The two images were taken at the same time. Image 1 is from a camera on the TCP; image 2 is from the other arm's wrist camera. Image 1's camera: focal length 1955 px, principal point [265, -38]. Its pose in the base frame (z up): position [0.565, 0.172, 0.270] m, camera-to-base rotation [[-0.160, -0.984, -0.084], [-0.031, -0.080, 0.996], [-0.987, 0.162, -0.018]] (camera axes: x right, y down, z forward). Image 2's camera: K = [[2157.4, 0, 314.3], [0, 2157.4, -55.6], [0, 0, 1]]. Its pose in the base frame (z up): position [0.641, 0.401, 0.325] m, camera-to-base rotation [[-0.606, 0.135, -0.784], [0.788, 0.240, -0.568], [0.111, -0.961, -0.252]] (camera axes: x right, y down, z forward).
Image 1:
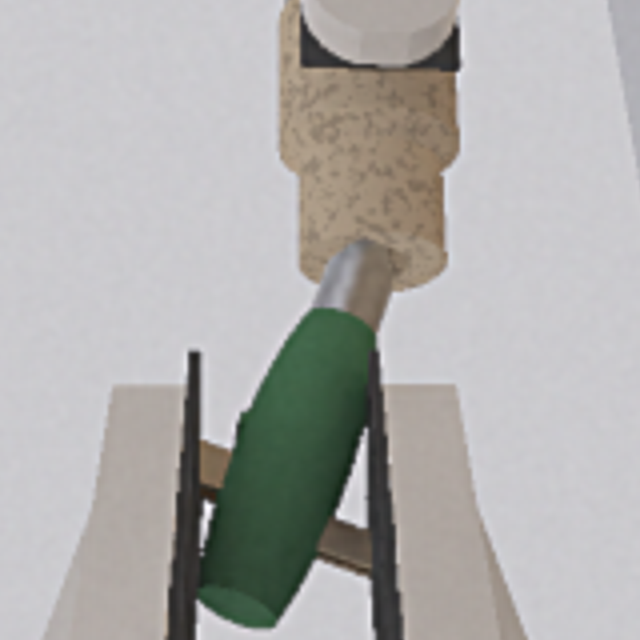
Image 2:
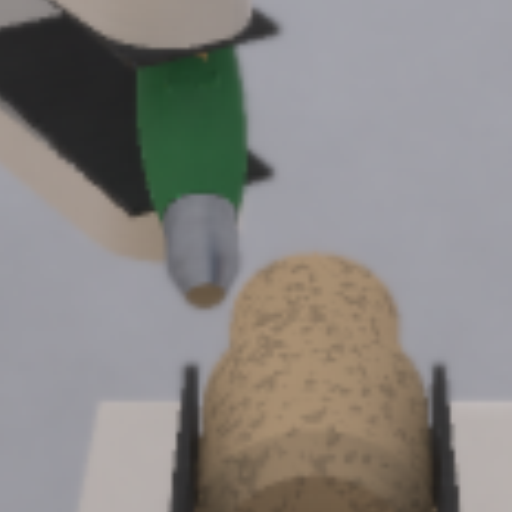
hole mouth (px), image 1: [372, 263]
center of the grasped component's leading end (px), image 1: [370, 249]
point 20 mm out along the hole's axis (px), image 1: [379, 516]
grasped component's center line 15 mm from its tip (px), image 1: [305, 423]
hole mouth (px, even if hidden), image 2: [314, 325]
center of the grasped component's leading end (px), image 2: [205, 296]
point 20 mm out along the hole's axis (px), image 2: [314, 182]
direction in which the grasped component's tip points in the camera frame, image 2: [0.10, 0.68, -0.73]
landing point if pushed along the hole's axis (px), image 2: [204, 315]
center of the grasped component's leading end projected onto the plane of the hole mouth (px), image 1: [369, 220]

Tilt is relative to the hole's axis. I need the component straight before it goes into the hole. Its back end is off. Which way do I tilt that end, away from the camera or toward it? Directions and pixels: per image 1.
Away from the camera.

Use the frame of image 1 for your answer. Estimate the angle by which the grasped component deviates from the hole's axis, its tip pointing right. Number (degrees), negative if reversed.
19

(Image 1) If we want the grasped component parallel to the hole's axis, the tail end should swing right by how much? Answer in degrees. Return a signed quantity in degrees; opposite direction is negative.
19

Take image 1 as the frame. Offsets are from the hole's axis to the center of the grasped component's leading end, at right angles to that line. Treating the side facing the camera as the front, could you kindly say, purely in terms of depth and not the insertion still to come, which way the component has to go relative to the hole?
Toward the back

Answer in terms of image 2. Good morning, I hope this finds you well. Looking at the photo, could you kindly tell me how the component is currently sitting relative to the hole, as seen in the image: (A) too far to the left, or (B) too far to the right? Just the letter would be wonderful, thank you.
A

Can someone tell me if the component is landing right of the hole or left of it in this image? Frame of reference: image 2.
It's landing left of it.

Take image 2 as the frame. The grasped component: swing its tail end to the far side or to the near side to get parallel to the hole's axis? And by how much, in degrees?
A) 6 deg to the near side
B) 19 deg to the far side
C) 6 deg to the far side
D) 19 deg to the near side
B

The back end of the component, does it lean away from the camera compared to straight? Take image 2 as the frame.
No

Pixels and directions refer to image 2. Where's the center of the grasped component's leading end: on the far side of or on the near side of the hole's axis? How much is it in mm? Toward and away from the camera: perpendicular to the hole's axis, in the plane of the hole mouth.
0 mm
